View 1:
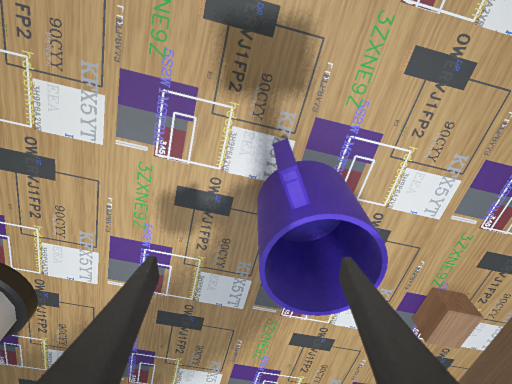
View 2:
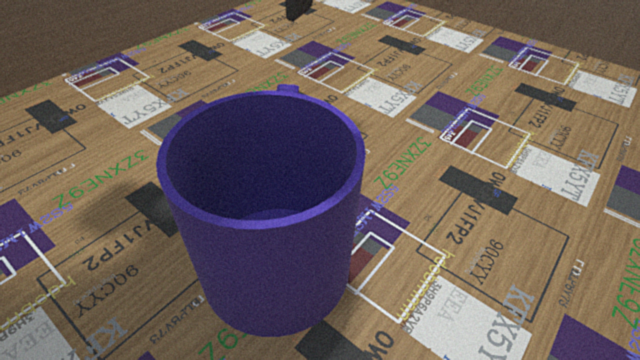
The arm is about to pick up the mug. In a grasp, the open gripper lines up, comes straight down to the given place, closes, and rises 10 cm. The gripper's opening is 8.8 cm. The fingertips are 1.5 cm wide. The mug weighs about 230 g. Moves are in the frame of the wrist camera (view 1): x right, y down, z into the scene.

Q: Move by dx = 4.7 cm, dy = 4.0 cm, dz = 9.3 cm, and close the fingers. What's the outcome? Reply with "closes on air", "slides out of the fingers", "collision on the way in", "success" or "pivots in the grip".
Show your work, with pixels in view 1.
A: Open fingertips: (256, 291) and (370, 291)
Their height above the table: 6.4 cm
Way in: clear.
The fingers overlap it by 2.5 cm from their tips.
They meet a corner or a slope.
That's too steep for friction to hold.
Answer: slides out of the fingers
